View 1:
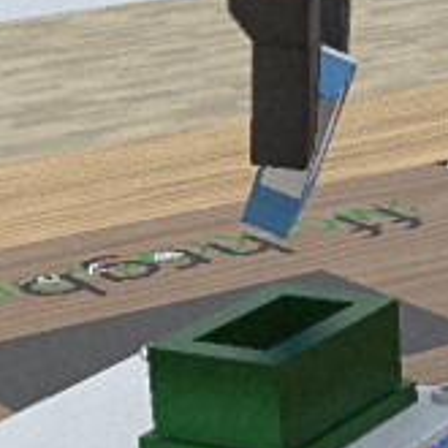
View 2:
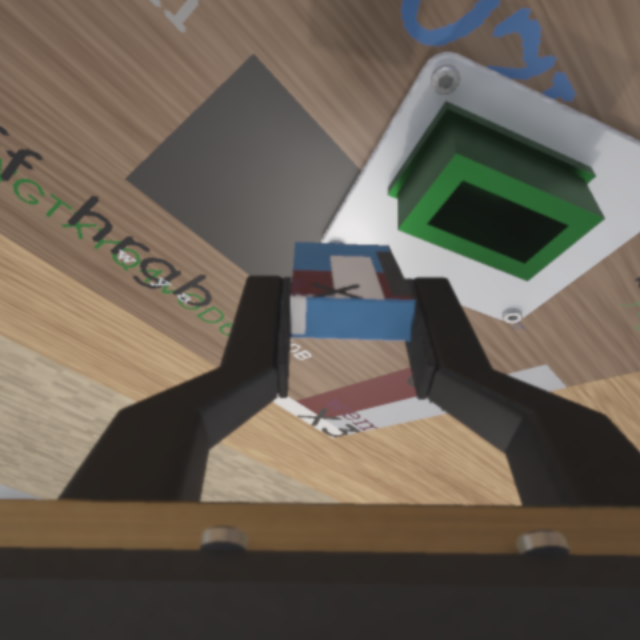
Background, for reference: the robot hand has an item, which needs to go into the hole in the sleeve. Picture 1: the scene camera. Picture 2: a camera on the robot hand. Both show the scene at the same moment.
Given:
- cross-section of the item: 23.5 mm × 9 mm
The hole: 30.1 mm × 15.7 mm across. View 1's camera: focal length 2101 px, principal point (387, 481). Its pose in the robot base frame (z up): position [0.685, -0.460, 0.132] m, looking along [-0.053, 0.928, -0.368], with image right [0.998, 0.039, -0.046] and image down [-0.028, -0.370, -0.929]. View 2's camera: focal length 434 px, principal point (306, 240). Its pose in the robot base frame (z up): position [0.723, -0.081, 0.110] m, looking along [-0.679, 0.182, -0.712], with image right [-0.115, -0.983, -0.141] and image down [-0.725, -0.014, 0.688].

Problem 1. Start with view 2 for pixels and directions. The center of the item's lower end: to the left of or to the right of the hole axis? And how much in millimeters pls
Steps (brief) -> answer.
Leading end at (340, 259), hole at (495, 224)
Gap along the axis ≈ 10.7 mm
Pushed straight in, it lands at (344, 230)
Its miss has a component of 151.7 px to the left
Scale that way ≈ 3.95 px/mm
Offset = 151.7 / 3.95 = 38.4 mm
So: left, 38.4 mm
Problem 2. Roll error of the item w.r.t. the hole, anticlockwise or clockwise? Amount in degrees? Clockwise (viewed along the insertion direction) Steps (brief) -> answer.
Across its leading end, its midline runs from (296, 257) to (385, 260)
Matched to the hole, that would run from (299, 243) to (380, 274)
So it's rolled about 21° anticlockwise
So: anticlockwise, 21 degrees
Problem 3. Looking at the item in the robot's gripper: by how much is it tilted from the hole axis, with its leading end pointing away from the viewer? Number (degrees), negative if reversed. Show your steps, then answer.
If it were straight, the item would be seen about 46° from end-on
It's seen about 24° from end-on
Its back end leans 46 - 24 = 22° toward the viewer, so its leading end points away from the viewer
So: 22
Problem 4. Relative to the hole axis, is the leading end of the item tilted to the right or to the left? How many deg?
left, 12 degrees
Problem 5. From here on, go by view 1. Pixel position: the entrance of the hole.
(275, 321)
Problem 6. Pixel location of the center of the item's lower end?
(276, 207)
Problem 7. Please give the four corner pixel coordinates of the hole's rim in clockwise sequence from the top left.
(189, 340), (283, 293), (357, 302), (266, 351)
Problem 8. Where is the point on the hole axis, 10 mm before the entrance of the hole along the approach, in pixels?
(271, 266)
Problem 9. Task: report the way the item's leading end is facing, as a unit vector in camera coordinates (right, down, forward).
[-0.33, 0.79, 0.52]
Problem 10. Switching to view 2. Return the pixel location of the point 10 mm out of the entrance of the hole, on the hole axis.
(503, 253)
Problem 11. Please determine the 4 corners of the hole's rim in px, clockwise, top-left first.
(462, 179), (569, 225), (524, 263), (426, 224)
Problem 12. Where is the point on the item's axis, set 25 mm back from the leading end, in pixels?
(349, 308)
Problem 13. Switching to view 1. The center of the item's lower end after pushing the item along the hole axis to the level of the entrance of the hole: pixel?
(280, 262)
